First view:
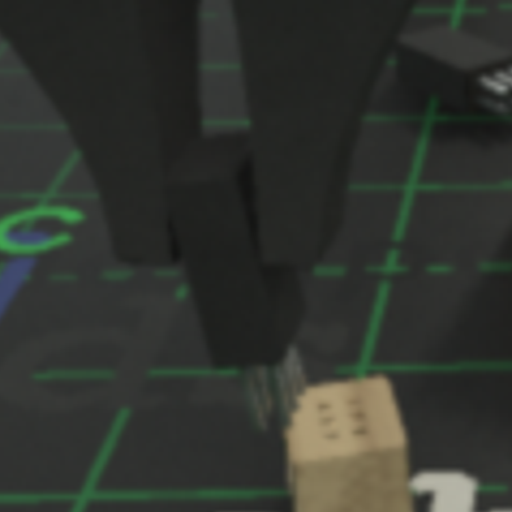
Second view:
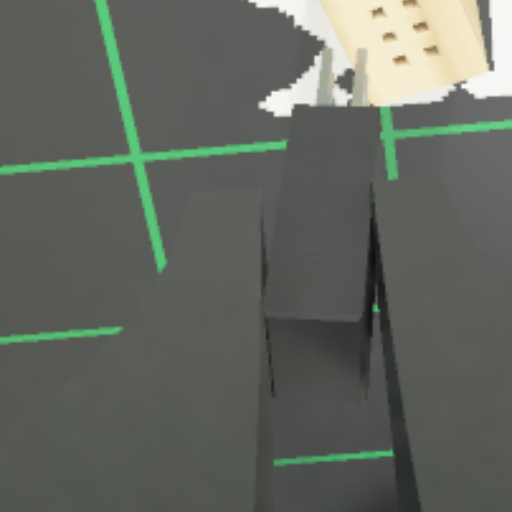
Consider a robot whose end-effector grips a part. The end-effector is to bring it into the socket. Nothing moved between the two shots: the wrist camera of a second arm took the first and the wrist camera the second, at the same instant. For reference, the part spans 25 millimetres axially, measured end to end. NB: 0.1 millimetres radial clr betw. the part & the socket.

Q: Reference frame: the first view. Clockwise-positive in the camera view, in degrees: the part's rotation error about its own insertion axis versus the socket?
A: 18.5°
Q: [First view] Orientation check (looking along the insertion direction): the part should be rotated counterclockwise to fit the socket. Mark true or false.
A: True
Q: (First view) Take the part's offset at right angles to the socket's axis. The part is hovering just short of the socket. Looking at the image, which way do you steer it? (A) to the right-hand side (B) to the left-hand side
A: A
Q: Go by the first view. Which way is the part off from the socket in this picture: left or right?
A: left
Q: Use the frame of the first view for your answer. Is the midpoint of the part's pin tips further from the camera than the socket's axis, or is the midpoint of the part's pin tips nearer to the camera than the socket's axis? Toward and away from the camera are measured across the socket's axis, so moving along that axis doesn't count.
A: Nearer
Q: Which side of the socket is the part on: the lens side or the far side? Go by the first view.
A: the lens side
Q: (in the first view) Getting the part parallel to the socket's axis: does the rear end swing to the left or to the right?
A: Right
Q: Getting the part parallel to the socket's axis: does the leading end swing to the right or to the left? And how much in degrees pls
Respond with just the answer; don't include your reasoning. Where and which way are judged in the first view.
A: 7.1° left
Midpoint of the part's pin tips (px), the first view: (280,411)
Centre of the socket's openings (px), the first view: (340,418)
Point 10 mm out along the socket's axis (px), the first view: (330,316)
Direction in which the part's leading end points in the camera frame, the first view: [0.15, 0.89, 0.44]
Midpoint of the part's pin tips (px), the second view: (346,76)
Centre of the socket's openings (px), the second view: (404,34)
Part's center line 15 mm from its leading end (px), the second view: (328,236)
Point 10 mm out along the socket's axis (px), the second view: (415,129)
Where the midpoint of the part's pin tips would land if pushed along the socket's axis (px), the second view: (345,59)
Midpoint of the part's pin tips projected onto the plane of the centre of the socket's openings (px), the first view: (283,430)
